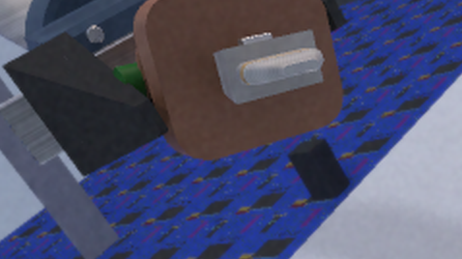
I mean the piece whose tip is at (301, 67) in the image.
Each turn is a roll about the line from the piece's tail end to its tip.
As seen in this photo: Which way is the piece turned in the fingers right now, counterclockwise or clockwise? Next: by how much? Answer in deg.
Clockwise, 17°
